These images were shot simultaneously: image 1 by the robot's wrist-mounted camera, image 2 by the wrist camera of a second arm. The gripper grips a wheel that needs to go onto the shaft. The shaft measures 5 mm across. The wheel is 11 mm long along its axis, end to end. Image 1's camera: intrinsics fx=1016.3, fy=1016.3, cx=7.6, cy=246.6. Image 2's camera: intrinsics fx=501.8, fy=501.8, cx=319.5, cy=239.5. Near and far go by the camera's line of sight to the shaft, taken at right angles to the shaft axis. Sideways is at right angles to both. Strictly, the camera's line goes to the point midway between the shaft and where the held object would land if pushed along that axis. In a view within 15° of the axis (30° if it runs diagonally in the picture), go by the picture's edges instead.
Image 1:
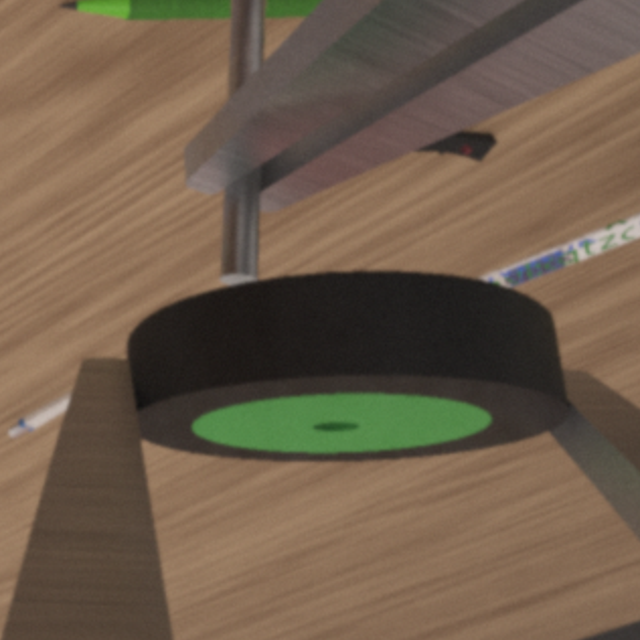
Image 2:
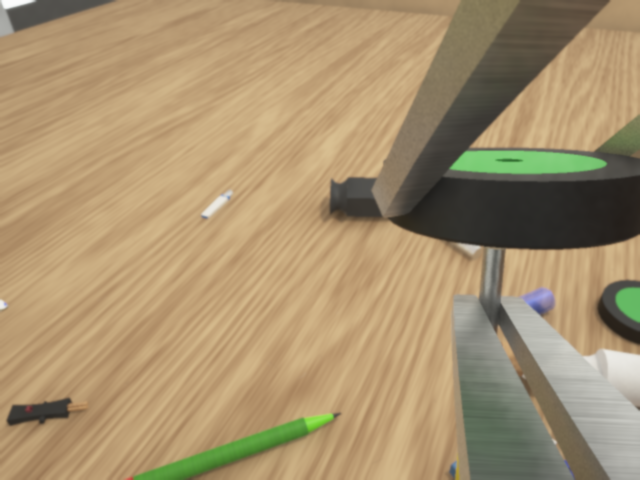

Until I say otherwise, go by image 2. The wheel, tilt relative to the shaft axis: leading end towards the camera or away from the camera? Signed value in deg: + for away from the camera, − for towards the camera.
5
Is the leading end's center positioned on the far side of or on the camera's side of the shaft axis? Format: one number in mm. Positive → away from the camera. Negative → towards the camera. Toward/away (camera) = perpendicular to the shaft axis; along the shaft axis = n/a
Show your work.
Image 2: leading end at (504, 215), shaft at (494, 247)
Image 1: leading end at (328, 337), shaft at (238, 280)
Let g be the gap along the axis, d the offset away from image 2's camera, and s the offset to the right in image 2
s ≈ 1.4 mm
In image 2 it looks 6.6 mm out along the axis: 0.98 g + 0.2 d = 6.6
In image 1 it looks 10.8 mm across the axis (right is positive): -0.84 d - 0.55 s = 10.8
Solving: g = 9.5 mm, d = -13.8 mm
Answer: -13.8
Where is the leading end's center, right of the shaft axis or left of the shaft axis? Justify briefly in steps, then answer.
Leading end at (504, 215), shaft at (494, 247)
Gap along the axis ≈ 9.6 mm
Pushed straight on, it lands at (500, 261)
Its miss has a component of 6.8 px right
Scale that way ≈ 4.87 px/mm
Offset = 6.8 / 4.87 = 1.4 mm
Answer: right
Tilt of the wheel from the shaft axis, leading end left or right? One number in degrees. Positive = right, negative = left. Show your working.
Leading end at (504, 215)
10 mm back along its center line: (508, 165)
If it were straight, that would be at (509, 164)
The difference has a component of 1.0 px left
At about 5.44 px/mm, that's 1.0 / 5.44 = 0.2 mm
Its back end leans asin(0.2 / 10) = 1° that way, so its leading end points right
Answer: 1
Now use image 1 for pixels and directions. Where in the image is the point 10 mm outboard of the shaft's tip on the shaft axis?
(236, 352)
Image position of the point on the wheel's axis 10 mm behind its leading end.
(335, 418)
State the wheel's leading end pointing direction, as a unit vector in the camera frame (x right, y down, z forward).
[0.03, -0.93, 0.36]
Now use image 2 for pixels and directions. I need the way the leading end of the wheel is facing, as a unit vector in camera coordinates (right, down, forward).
[0.03, 0.96, 0.28]
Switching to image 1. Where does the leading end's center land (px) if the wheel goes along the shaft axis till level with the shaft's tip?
(328, 262)
